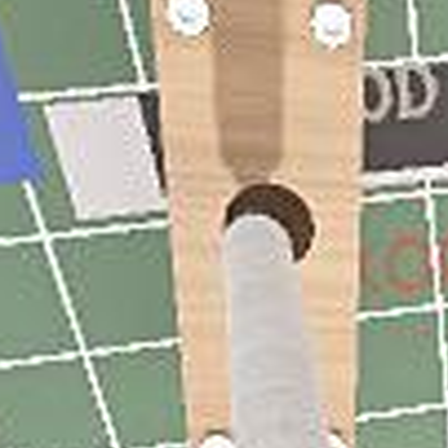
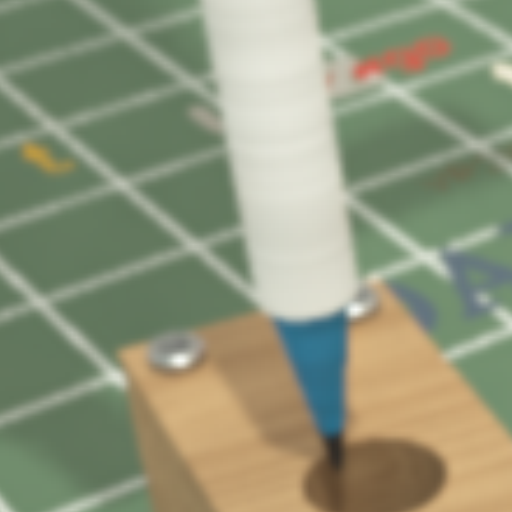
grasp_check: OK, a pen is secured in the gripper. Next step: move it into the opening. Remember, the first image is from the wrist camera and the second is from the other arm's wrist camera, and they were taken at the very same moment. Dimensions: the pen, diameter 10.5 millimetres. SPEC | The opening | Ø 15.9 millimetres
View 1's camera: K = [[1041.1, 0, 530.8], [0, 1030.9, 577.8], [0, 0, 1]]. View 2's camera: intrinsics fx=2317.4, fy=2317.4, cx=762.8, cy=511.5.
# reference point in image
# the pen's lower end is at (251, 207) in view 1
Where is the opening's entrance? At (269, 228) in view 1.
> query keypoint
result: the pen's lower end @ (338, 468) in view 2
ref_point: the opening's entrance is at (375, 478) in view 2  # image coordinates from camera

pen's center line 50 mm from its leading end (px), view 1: (265, 312)
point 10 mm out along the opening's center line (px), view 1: (272, 248)
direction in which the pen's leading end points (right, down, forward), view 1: [-0.25, -0.57, 0.78]
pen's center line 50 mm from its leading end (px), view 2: (264, 43)
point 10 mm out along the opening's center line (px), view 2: (364, 403)
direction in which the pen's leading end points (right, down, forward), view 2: [0.04, 0.82, 0.57]
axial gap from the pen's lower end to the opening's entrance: 0.2 mm
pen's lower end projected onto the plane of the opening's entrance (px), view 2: (338, 470)
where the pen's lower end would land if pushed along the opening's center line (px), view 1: (251, 207)
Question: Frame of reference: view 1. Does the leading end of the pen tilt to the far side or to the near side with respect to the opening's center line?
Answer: far side
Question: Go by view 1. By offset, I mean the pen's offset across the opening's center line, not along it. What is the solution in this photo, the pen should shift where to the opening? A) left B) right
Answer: B
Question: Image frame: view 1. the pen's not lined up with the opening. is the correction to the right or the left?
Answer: to the right
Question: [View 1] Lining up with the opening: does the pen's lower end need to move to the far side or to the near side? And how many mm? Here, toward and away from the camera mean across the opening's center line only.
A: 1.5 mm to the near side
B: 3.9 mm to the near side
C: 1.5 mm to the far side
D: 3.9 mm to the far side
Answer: D
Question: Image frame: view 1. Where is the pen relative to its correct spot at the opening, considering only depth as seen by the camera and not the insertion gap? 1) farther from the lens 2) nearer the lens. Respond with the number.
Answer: 2
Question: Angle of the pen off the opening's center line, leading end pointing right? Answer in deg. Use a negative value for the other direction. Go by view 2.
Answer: 0.8
